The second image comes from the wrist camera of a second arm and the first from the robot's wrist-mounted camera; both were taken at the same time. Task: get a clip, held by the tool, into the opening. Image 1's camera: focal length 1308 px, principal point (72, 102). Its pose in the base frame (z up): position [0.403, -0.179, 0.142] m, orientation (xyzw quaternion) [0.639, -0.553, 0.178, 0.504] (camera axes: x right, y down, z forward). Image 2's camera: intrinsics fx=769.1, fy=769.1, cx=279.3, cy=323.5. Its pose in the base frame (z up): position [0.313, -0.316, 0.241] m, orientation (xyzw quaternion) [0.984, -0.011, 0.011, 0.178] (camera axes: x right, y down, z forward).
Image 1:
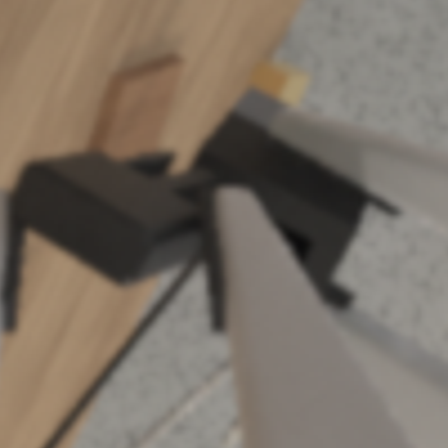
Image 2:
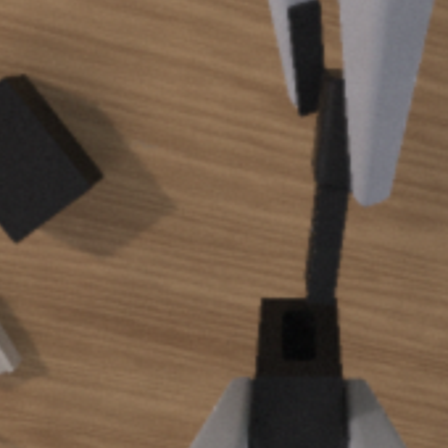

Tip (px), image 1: (201, 188)
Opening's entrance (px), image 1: (255, 233)
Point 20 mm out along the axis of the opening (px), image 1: (231, 275)
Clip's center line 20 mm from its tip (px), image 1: (155, 201)
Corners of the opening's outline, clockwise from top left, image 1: (213, 188), (315, 241), (296, 278), (195, 225)
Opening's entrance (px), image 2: (298, 334)
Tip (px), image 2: (318, 290)
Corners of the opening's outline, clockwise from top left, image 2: (282, 310), (315, 310), (316, 360), (281, 360)
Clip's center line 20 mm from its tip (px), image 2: (329, 206)
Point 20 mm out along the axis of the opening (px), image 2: (299, 256)
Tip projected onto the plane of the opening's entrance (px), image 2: (318, 306)
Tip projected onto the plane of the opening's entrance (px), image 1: (207, 180)
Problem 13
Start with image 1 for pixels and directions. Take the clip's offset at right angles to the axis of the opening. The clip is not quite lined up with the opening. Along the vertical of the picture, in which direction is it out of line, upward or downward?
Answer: Upward
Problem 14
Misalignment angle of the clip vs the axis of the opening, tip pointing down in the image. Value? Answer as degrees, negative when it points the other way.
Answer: 10
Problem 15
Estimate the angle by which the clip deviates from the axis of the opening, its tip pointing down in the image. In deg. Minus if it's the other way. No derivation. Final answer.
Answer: 10
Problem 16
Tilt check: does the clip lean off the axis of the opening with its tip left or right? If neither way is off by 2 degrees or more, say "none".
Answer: Right
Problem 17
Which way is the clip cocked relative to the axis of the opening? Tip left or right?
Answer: Right
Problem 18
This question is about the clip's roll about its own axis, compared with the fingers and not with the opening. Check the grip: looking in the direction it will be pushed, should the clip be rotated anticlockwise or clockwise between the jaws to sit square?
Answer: It should be rotated anticlockwise between the jaws.
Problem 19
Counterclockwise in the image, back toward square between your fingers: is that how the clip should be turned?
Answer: Yes
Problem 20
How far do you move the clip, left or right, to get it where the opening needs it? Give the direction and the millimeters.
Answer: 8.4 mm right
